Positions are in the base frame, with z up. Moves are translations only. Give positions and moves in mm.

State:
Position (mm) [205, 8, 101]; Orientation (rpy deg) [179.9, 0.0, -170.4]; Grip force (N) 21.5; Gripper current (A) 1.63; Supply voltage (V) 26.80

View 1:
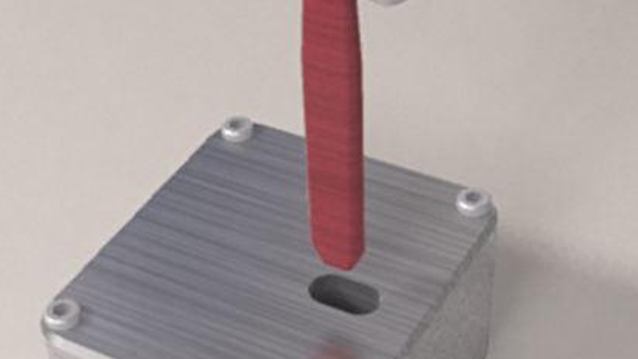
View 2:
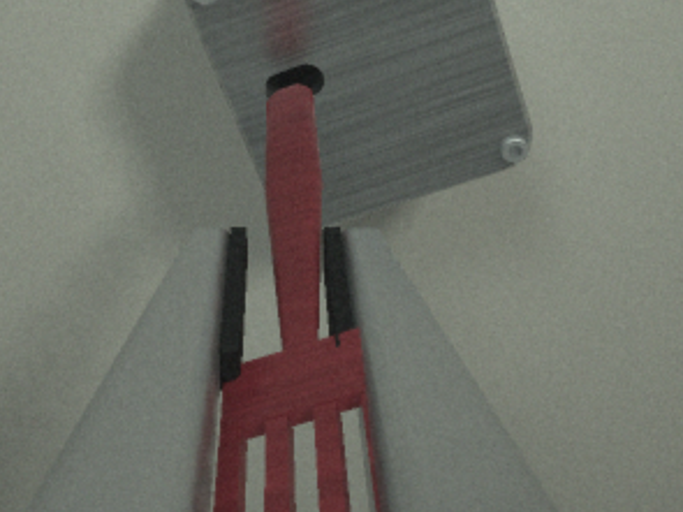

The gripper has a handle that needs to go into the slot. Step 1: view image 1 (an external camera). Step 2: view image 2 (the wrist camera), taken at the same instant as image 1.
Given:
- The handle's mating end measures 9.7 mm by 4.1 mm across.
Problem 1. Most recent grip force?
21.5 N

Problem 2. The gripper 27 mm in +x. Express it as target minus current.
[27, 0, 0]
